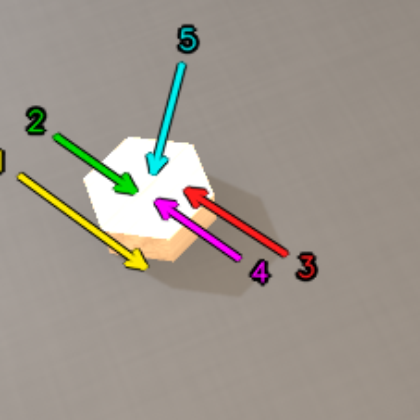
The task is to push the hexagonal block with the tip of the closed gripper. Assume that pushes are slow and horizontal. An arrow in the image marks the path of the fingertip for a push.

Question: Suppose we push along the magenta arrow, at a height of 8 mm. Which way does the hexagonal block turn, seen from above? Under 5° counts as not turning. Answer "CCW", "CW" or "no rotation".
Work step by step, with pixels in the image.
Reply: The push goes from (238, 258) to (158, 202).
In the image, it goes mostly left.
The center of mass is at (151, 198).
The push's line passes through the center of mass.
Pushing left, through the center of mass, slides it with almost no turn.
Answer: no rotation
